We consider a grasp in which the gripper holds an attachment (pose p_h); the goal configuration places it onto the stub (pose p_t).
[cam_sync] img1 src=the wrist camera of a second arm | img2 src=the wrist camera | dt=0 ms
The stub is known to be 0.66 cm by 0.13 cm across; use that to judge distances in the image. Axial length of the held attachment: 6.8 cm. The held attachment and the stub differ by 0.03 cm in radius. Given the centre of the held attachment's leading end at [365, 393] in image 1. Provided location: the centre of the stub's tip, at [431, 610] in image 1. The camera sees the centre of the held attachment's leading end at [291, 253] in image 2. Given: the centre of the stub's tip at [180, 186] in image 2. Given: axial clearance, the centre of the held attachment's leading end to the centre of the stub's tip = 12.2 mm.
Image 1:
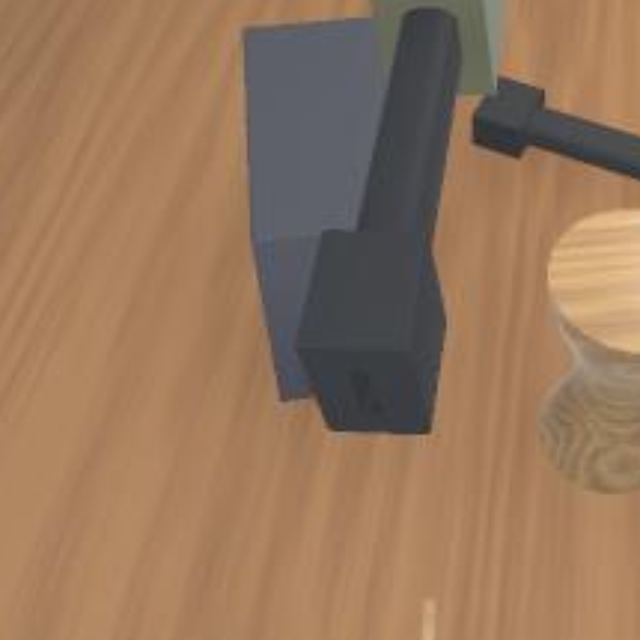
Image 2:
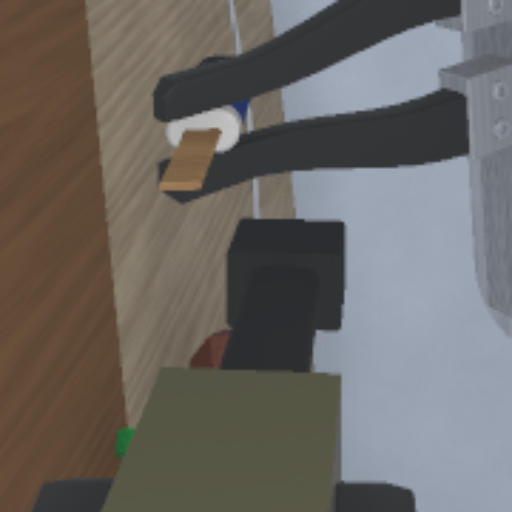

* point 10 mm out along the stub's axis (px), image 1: [438, 502]
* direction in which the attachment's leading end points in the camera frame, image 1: [-0.08, 0.73, -0.68]
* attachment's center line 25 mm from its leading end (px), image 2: [271, 340]
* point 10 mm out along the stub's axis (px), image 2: [168, 214]
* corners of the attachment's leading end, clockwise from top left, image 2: [238, 217], [345, 220], [345, 290], [238, 287]
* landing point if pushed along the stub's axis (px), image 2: [297, 216]
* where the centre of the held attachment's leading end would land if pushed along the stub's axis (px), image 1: [348, 535]
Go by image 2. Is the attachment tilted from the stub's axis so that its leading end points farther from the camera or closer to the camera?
farther
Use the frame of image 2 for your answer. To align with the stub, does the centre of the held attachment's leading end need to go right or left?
left
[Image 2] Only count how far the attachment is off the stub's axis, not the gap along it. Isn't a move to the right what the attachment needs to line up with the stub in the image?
No
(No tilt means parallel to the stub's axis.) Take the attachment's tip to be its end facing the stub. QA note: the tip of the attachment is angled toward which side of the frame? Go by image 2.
Right
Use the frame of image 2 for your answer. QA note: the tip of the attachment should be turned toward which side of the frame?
Left
